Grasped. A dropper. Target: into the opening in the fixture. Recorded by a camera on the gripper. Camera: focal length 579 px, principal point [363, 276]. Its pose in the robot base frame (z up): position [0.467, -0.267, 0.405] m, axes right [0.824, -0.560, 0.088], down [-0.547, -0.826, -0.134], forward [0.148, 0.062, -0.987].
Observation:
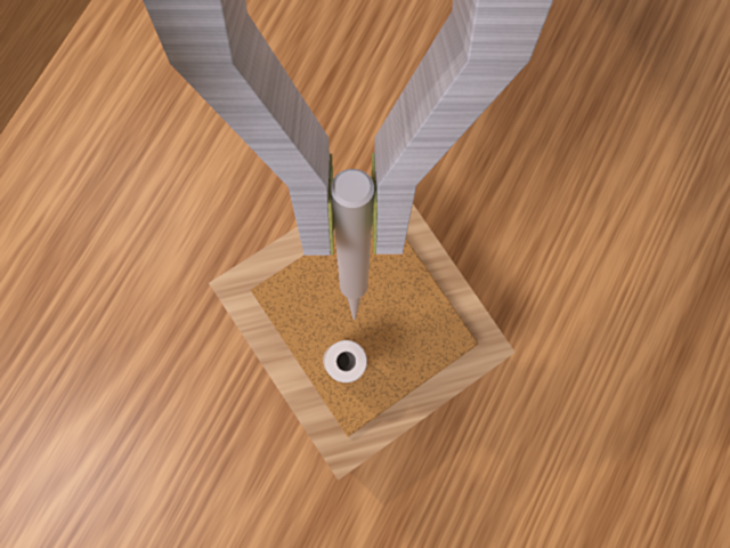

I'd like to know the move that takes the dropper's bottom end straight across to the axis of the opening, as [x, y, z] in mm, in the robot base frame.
[-12.4, -14.1, 0.0]
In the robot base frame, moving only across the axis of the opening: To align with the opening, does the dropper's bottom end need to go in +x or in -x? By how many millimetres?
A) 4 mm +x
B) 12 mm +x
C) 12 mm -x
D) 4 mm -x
C
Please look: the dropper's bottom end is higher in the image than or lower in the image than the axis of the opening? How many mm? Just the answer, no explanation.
higher, 19 mm
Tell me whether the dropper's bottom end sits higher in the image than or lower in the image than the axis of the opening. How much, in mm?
higher, 19 mm
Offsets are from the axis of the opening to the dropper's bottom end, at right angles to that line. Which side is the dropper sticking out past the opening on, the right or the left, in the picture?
right
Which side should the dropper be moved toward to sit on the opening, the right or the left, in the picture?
left
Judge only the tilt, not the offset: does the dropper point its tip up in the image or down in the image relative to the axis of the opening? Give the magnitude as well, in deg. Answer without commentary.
down, 10°
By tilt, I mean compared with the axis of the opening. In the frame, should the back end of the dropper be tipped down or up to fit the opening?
down
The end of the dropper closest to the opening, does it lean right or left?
It leans right.
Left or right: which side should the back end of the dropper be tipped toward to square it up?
Right
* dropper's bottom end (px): [354, 317]
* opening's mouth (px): [346, 361]
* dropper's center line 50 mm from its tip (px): [353, 283]
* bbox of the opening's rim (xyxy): [336, 351, 356, 371]
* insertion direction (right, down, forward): [-0.09, 0.13, 0.99]
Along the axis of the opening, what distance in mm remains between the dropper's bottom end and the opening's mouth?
Hard to tell from nearly end-on: about 2 to 30 mm. A look from the side would help.
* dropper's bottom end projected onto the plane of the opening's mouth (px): [351, 320]
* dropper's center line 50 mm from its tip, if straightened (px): [365, 308]
